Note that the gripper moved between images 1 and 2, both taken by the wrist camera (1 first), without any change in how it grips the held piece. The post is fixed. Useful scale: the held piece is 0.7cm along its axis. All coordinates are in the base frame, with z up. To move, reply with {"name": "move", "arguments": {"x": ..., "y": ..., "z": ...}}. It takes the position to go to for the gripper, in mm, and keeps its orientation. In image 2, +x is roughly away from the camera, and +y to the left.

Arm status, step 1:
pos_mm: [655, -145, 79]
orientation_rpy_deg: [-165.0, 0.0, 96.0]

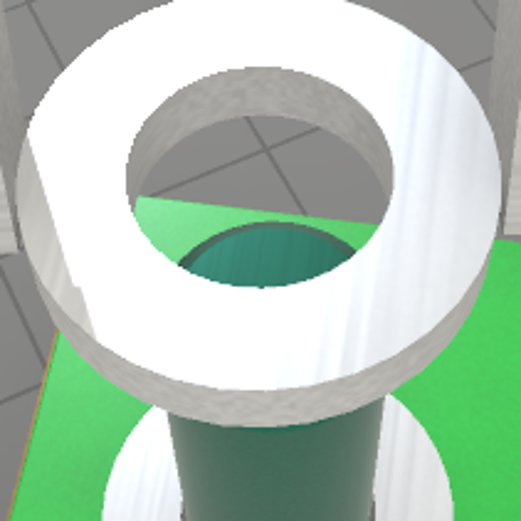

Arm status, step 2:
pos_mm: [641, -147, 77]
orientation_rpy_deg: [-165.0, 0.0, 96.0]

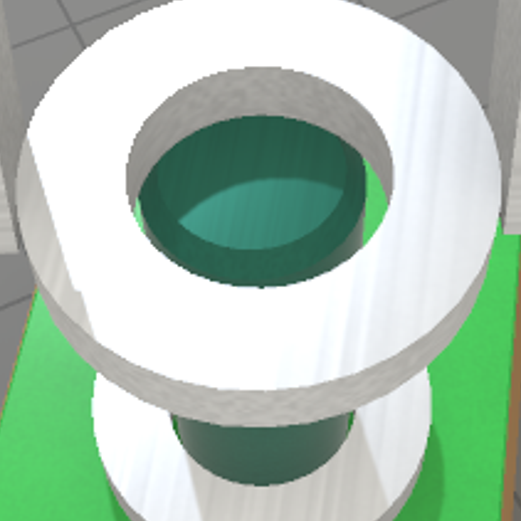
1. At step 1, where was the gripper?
[655, -145, 79]

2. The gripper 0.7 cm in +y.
{"name": "move", "arguments": {"x": 641, "y": -140, "z": 77}}

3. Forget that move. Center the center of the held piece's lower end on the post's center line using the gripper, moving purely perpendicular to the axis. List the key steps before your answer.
Now at [641, -147, 77]
Move by [5, 1, 0]
x: 641 + 5 = 646
y: -147 + 1 = -146
z: 77 + 0 = 77
Answer: {"name": "move", "arguments": {"x": 646, "y": -146, "z": 77}}
